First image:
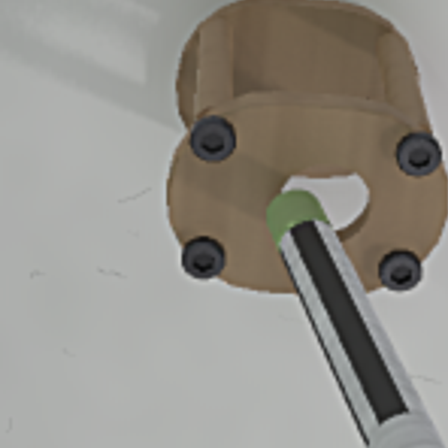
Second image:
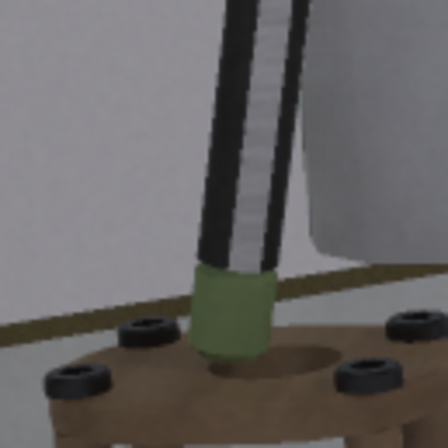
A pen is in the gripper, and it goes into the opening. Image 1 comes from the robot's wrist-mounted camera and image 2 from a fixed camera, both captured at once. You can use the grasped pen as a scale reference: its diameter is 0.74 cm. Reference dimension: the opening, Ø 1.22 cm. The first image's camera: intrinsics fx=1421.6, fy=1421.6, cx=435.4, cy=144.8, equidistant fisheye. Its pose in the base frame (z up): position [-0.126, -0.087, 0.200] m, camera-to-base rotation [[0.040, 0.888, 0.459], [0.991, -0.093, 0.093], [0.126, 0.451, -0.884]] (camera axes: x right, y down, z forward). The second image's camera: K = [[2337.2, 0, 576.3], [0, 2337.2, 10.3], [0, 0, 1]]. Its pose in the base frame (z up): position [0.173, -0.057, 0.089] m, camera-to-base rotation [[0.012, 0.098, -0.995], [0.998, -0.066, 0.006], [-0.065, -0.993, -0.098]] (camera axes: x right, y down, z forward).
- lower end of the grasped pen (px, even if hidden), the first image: (291, 210)
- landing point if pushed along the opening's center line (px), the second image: (227, 364)
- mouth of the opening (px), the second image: (275, 361)
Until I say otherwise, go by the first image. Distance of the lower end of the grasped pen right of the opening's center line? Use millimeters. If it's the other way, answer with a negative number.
-4
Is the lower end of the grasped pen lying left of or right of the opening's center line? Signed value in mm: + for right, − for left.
-4
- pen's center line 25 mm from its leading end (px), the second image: (258, 85)
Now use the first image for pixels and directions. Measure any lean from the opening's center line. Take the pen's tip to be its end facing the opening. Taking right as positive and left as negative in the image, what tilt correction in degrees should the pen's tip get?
11°
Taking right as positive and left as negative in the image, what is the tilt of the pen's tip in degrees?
-11°
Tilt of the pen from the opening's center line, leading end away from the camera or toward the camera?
toward
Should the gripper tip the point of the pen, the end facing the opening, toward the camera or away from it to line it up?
Away from it
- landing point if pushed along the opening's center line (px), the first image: (291, 206)
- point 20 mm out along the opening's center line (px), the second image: (257, 144)
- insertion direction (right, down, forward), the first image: [-0.13, -0.45, 0.88]
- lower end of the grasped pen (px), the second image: (226, 354)
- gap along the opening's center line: 1 mm
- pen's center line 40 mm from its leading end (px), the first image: (380, 396)
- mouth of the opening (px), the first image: (324, 205)
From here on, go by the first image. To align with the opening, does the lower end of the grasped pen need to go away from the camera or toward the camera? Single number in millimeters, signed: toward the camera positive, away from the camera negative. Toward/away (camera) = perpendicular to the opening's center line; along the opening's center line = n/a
0
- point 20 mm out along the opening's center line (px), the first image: (334, 287)
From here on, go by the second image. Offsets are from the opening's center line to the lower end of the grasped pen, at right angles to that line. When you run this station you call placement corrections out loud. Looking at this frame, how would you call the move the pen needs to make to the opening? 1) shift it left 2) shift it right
2
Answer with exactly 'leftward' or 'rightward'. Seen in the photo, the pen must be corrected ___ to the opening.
rightward
